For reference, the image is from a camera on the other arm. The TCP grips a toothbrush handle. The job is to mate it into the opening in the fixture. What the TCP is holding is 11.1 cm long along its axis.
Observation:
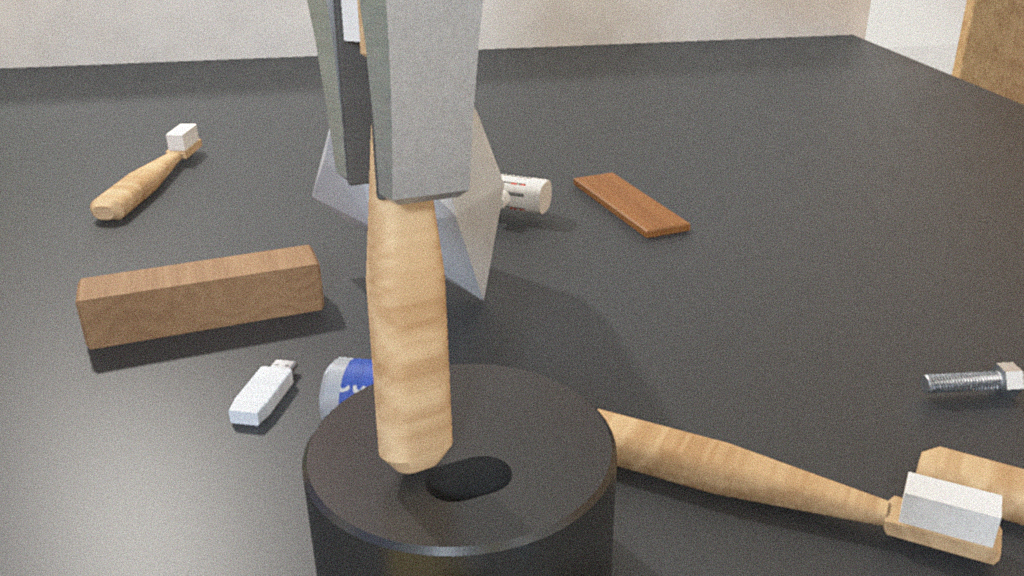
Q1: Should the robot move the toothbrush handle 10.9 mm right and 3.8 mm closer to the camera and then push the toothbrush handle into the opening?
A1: No. Tilt the toothbrush handle's top 8° closer to the camera, pivoting on its bottom. Roll it 11° clockwise, as seen from its top. Then make that move, and push it straight in.
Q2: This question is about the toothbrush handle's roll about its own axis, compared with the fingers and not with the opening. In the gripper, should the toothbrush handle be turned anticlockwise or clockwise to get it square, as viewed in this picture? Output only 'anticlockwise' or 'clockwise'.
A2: clockwise
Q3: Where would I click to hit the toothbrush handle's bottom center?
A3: (417,463)
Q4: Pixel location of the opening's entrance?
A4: (469,478)
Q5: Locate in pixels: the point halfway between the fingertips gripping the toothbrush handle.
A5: (399,187)
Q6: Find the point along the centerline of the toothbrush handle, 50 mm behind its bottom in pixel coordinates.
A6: (403,239)
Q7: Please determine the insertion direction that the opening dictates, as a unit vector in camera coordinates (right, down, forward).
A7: [0.01, 0.90, 0.44]
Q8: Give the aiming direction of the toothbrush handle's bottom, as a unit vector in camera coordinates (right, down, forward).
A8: [0.02, 0.95, 0.31]
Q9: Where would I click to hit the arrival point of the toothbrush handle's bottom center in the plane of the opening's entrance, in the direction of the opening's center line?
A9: (417,471)
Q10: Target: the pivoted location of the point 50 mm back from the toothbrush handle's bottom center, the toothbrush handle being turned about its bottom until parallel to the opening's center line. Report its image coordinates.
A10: (401,252)
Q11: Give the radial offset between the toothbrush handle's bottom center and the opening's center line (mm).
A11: 11.6 mm
